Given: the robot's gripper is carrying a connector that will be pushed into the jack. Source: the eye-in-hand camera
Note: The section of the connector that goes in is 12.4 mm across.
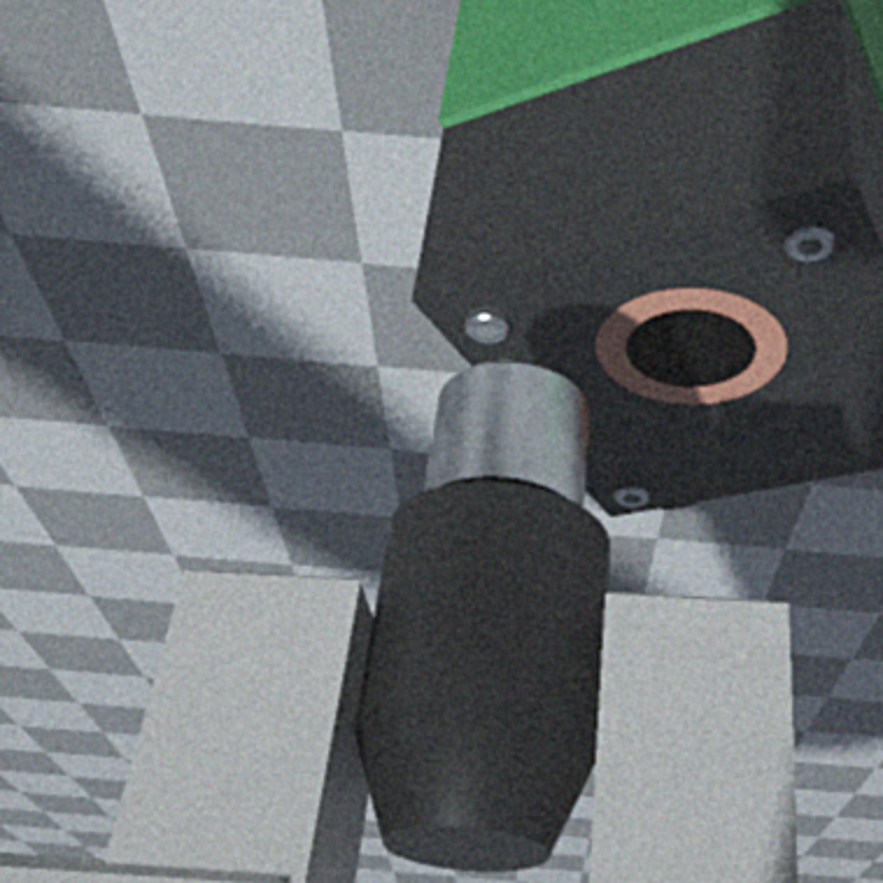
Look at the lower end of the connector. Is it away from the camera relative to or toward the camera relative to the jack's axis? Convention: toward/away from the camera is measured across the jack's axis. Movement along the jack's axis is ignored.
toward
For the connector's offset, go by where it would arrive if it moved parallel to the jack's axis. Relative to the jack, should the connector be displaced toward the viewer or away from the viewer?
Away from the viewer
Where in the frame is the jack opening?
[690, 349]
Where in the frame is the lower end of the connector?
[515, 390]
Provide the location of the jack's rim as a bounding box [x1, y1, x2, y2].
[625, 308, 756, 387]
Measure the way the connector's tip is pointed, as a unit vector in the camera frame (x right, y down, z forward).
[0.06, -0.82, 0.57]
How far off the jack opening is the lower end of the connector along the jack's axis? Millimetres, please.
16.3 mm
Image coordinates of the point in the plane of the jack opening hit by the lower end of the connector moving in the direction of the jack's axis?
[532, 242]
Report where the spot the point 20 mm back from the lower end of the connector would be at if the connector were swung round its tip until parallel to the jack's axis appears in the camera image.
[489, 613]
